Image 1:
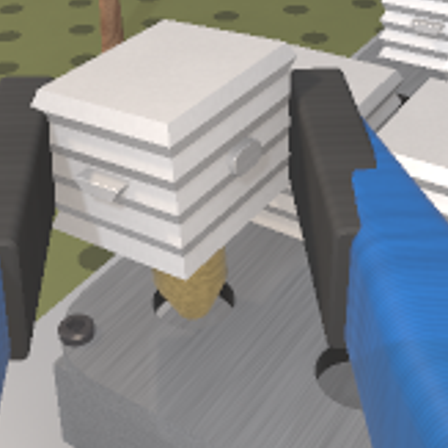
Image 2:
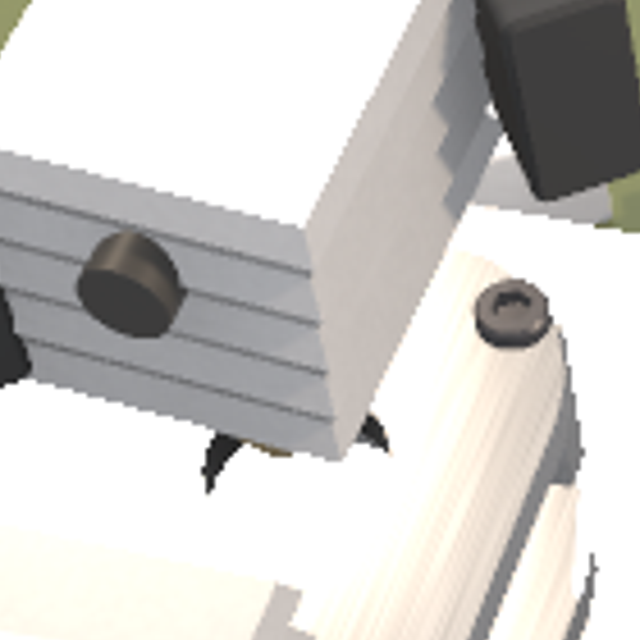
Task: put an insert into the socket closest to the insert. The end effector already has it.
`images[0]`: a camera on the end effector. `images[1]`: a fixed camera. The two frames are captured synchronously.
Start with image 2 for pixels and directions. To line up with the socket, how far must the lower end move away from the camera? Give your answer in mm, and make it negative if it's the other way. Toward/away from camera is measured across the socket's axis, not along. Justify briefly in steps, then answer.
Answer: Image 2: lower end at [283, 427], socket at [296, 462]
Image 1: lower end at [194, 307], socket at [193, 299]
Let g be the gap along the axis, d the offset away from image 2's camera, and s the offset to the right in image 2
s ≈ -0.2 mm
In image 2 it looks 2.5 mm out along the axis: 0.63 g + 0.78 d = 2.5
In image 1 it looks -1.1 mm out along the axis: 0.77 g - 0.64 d + 0.06 s = -1.1
Solving: g = 0.7 mm, d = 2.6 mm
So: -2.6
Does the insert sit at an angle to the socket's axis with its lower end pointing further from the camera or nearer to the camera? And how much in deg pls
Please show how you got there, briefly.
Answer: If it were straight, the insert would be seen about 39° from end-on
It's seen about 38° from end-on
Its upper end leans 39 - 38 = 1° nearer to the camera, so its lower end points further from the camera
So: 1° further
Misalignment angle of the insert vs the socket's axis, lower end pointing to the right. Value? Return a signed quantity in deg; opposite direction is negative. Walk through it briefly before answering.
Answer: Lower end at [283, 427]
30 mm back along its center line: [234, 126]
If it were straight, that would be at [203, 122]
The difference has a component of 28.6 px to the right
At about 16.63 px/mm, that's 28.6 / 16.63 = 1.7 mm
Its upper end leans asin(1.7 / 30) = 3° that way, so its lower end points to the left
So: -3
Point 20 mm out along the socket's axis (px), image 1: [188, 187]
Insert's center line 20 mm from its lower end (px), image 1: [180, 191]
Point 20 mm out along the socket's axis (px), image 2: [245, 267]
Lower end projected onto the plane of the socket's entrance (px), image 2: [285, 433]
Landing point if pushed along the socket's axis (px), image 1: [194, 311]
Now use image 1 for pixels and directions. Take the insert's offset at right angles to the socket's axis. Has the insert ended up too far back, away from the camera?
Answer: No
